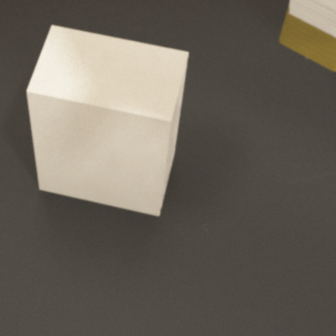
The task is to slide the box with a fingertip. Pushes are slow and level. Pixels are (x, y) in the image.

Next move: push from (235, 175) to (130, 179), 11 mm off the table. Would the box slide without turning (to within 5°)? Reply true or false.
false

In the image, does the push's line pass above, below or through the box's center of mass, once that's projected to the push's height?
Below it

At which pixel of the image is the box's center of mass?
(108, 126)

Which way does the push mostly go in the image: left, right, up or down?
left
